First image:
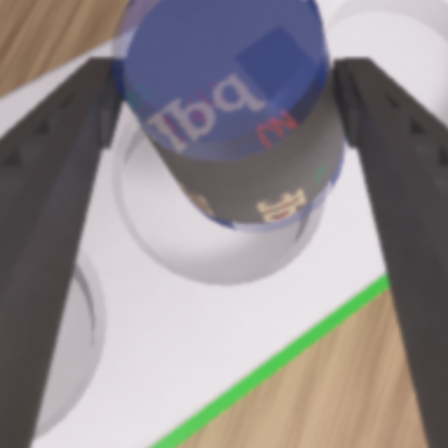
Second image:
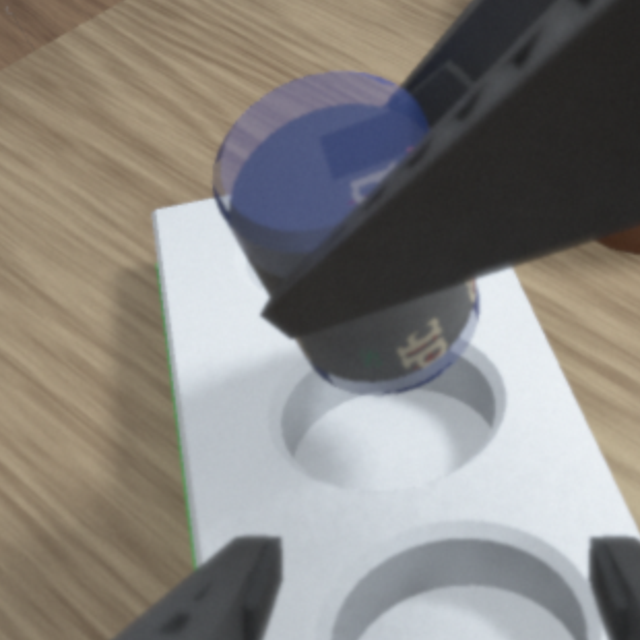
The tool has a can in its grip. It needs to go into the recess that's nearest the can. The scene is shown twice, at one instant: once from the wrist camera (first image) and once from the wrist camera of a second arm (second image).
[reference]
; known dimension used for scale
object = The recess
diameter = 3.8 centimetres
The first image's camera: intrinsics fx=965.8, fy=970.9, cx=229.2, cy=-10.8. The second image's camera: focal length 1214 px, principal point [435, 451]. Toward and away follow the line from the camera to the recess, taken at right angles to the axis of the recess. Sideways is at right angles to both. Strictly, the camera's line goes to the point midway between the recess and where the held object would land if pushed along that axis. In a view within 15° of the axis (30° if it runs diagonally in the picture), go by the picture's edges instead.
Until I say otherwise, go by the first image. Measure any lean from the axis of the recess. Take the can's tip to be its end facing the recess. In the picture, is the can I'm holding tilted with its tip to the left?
No
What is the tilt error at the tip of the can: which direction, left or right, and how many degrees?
Right, 18°
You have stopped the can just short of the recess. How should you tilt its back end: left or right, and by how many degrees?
Right, 18°
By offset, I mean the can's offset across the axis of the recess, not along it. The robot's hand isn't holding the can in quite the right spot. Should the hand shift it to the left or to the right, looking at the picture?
It should shift it to the left.
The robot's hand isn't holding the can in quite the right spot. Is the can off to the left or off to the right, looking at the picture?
It's off to the right.
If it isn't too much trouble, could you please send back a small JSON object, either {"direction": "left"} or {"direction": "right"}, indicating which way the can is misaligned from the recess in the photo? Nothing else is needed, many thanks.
{"direction": "right"}
